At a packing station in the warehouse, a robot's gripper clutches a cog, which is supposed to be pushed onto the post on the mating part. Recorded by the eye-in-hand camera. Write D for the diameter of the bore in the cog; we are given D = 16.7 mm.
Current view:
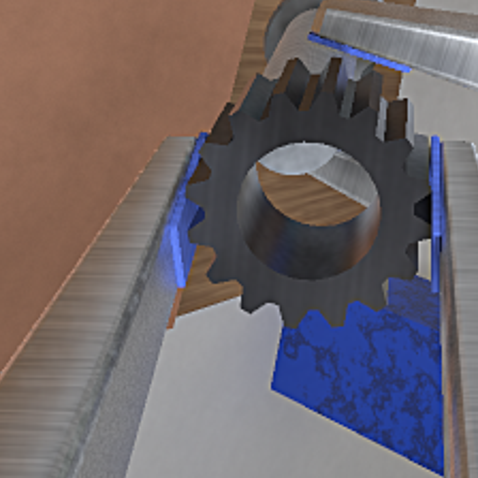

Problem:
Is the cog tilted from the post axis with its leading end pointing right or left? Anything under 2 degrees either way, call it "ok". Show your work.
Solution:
Leading end at (320, 164)
10 mm back along its center line: (310, 202)
If it were straight, that would be at (311, 199)
The difference has a component of 0.1 px left
At about 8.45 px/mm, that's 0.1 / 8.45 = 0.0 mm
Its back end leans asin(0.0 / 10) = 0° that way
So: ok

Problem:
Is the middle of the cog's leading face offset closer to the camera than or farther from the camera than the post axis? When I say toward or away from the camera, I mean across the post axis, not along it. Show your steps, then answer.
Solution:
Leading end at (320, 164), post at (292, 125)
Gap along the axis ≈ 0.7 mm
Pushed straight on, it lands at (320, 162)
Its miss has a component of 27.0 px farther from the camera
Scale that way ≈ 7.48 px/mm
Offset = 27.0 / 7.48 = 3.6 mm
So: farther
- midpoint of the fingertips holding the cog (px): (320, 161)
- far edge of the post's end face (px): (278, 172)
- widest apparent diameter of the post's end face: 101 px
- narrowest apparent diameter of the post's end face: 98 px
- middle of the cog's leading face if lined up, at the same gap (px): (291, 127)
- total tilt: 2 degrees
